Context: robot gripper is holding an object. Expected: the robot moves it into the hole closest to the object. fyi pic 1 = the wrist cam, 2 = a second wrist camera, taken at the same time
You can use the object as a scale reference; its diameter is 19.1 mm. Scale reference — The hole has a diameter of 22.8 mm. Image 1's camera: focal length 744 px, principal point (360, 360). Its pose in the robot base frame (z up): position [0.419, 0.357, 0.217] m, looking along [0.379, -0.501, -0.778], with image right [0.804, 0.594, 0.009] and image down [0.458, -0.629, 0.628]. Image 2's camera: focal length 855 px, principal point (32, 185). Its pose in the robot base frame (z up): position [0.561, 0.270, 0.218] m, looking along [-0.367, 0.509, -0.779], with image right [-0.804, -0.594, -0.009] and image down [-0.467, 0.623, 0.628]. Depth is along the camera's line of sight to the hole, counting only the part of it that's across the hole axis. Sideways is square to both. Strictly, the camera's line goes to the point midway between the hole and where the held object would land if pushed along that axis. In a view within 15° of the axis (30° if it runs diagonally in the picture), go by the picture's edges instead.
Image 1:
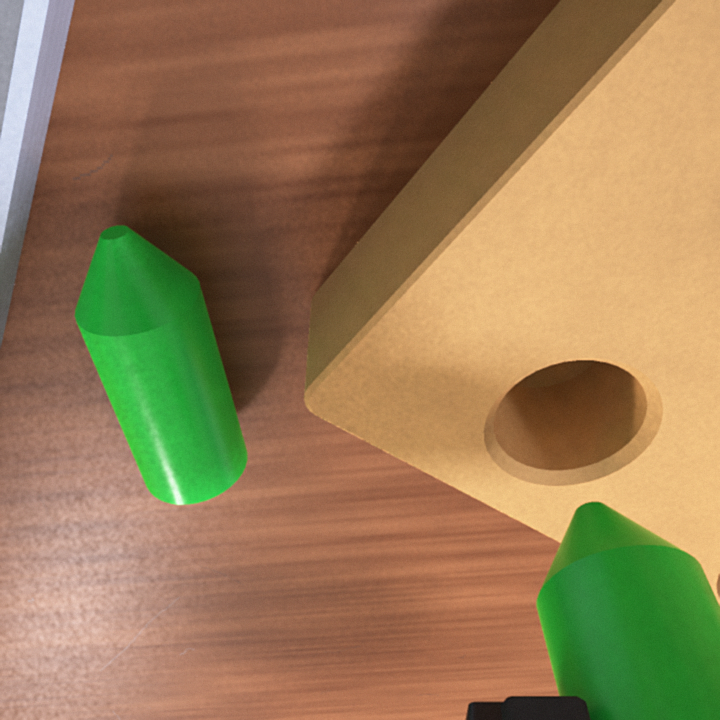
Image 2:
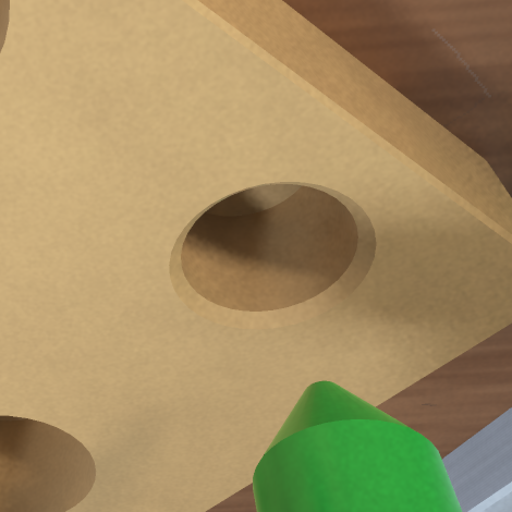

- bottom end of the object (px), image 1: (590, 511)
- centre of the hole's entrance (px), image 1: (572, 426)
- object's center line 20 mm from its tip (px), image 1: (644, 664)
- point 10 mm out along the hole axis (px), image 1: (588, 477)
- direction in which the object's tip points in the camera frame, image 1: [-0.06, -0.67, 0.74]
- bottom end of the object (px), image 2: (322, 393)
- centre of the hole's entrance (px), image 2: (271, 261)
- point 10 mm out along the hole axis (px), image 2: (288, 318)
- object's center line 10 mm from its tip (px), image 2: (342, 467)
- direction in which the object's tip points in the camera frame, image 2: [0.06, -0.58, 0.81]
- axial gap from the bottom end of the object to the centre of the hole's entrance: 18.5 mm
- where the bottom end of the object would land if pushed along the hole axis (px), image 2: (286, 278)
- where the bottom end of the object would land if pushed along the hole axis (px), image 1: (558, 411)
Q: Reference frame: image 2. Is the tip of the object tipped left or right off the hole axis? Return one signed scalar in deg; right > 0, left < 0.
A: 1
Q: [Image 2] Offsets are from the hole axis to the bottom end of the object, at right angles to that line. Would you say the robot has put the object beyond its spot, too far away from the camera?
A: Yes
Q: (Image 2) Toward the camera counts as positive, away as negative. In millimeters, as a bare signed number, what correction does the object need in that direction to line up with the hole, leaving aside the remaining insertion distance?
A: 3.8
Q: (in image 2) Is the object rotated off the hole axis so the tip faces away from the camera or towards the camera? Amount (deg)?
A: away, 4°
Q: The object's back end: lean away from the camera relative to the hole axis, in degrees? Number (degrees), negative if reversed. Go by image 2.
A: -4
